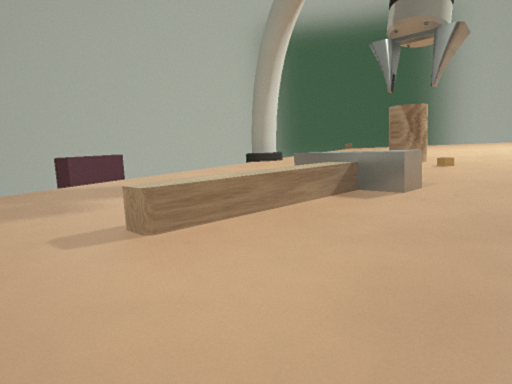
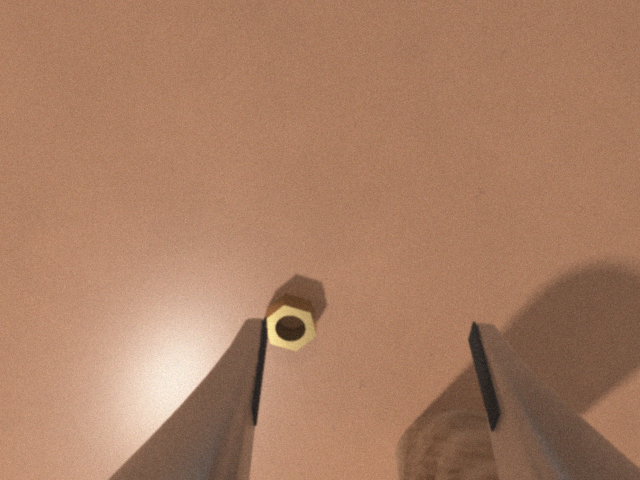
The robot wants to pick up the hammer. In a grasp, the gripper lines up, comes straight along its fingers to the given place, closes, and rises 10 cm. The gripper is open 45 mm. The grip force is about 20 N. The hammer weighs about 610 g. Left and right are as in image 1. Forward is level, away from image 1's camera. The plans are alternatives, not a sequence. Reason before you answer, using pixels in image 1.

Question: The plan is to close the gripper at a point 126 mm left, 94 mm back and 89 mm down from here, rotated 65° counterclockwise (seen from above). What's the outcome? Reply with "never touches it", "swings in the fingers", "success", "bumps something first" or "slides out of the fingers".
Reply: Open fingertips: [299, 178] and [340, 175]
Their height above the table: 5 mm
Way in: a finger hits the hammer at [293, 153].
Answer: bumps something first

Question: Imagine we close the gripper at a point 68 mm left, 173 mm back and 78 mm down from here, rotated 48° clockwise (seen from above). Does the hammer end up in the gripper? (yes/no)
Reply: Open fingertips: [433, 169] and [407, 165]
Their height above the table: 16 mm
Way in: clear.
The fingers overlap it by 12 mm from their tips.
They meet a corner or a slope.
That's too steep for friction to hold.
Answer: no

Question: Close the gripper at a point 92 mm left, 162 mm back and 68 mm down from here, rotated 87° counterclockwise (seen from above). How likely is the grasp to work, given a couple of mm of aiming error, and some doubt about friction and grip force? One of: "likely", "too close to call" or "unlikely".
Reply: Open fingertips: [365, 156] and [394, 153]
Their height above the table: 26 mm
Way in: clear.
The fingers overlap it by 4 mm from their tips.
Width at the pads: 27 mm
Once gripped, the pads press on it head-on.
Weight: about 610 g
Center of mass: [350, 170]
The pads can hold that.
Answer: likely

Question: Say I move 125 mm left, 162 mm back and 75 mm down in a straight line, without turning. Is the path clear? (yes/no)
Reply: Path of the gripper's tip: [411, 89] to [338, 165]
Height above the table: 94 mm to 19 mm
After 189 mm, a finger hits the hammer at [329, 152].
Answer: no

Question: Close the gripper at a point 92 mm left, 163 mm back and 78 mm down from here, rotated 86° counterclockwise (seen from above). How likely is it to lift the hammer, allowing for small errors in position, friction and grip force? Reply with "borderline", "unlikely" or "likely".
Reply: Open fingertips: [365, 170] and [395, 165]
Their height above the table: 16 mm
Way in: clear.
The fingers overlap it by 14 mm from their tips.
Width at the pads: 28 mm
Once gripped, the pads press on it head-on.
Weight: about 610 g
Center of mass: [350, 170]
The pads can hold that.
Answer: likely

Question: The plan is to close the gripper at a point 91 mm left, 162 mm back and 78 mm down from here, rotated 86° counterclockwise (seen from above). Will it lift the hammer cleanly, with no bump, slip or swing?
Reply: Open fingertips: [365, 170] and [396, 166]
Their height above the table: 16 mm
Way in: clear.
The fingers overlap it by 14 mm from their tips.
Width at the pads: 28 mm
Once gripped, the pads press on it head-on.
Weight: about 610 g
Center of mass: [350, 170]
The pads can hold that.
Answer: Yes

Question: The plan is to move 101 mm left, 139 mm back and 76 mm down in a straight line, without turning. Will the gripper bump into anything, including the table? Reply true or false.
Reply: Path of the gripper's tip: [411, 89] to [360, 164]
Height above the table: 94 mm to 18 mm
After 181 mm, a finger hits the hammer at [337, 159].
Answer: true
